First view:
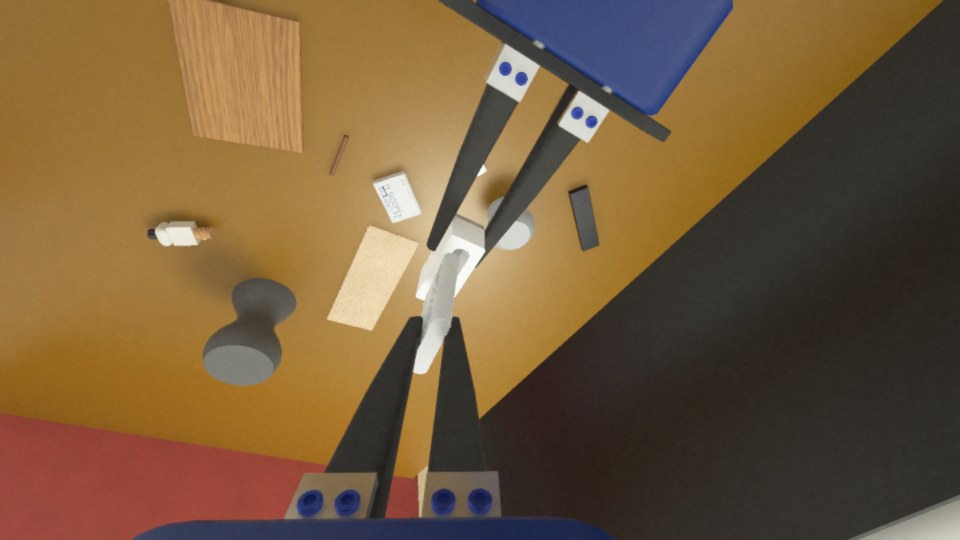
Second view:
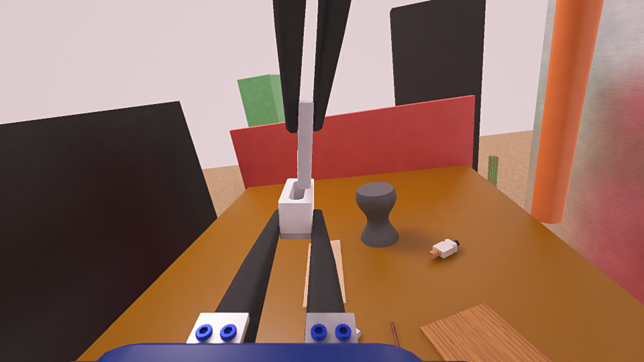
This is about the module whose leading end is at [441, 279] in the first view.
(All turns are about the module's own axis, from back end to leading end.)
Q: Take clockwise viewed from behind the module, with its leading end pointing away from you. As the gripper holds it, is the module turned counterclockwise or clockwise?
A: clockwise

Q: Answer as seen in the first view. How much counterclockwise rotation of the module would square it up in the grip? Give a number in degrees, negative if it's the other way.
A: 22

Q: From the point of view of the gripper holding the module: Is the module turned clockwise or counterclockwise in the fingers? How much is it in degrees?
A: clockwise, 22°
